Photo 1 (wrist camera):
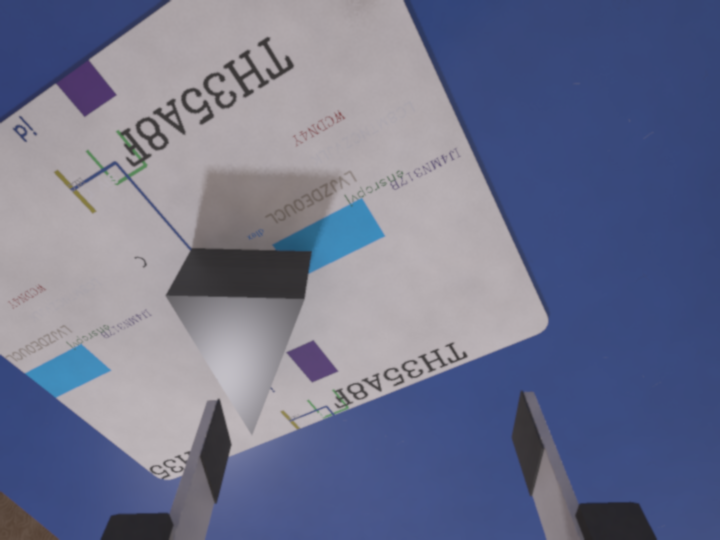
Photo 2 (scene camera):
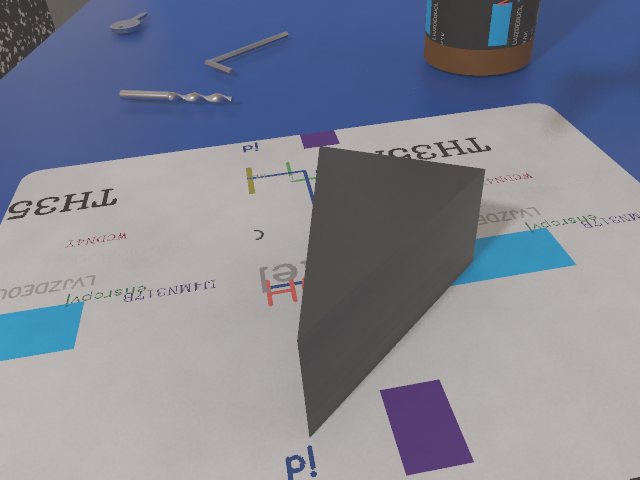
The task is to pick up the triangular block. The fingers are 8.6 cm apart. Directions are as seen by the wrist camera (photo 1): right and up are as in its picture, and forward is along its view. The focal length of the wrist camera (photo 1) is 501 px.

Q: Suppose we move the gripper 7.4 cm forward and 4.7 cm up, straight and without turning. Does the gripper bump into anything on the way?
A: Yes
